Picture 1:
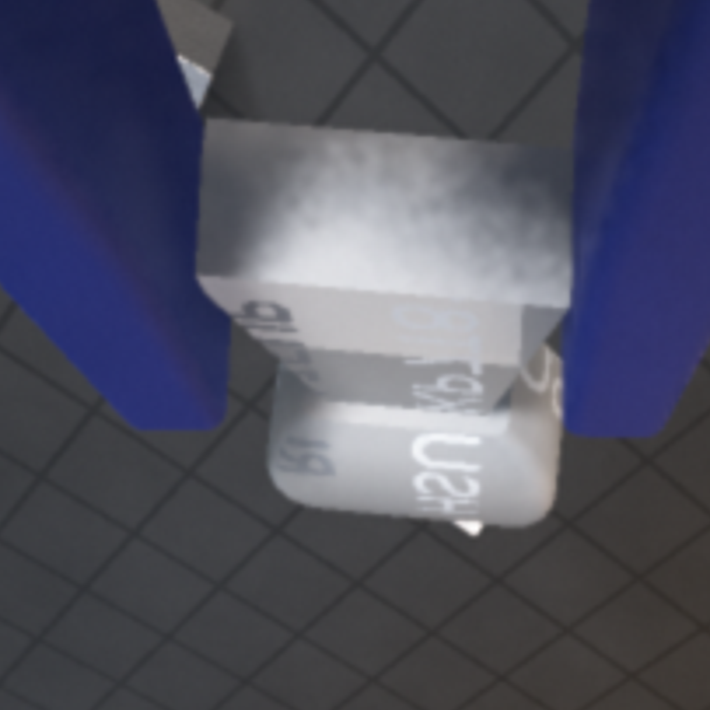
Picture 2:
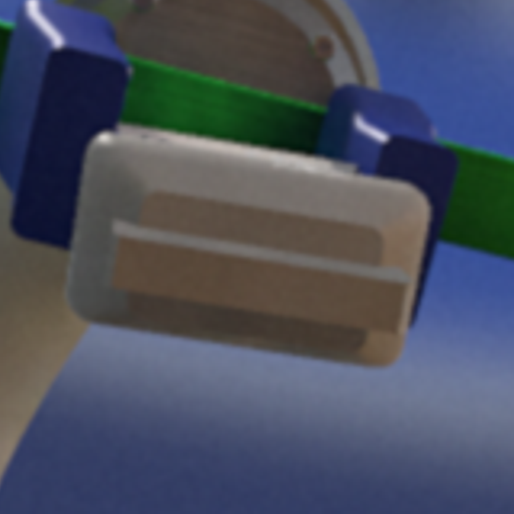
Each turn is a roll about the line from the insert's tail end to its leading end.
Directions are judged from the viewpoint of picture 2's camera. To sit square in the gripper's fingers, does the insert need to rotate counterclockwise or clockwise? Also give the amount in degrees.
clockwise, 5 degrees
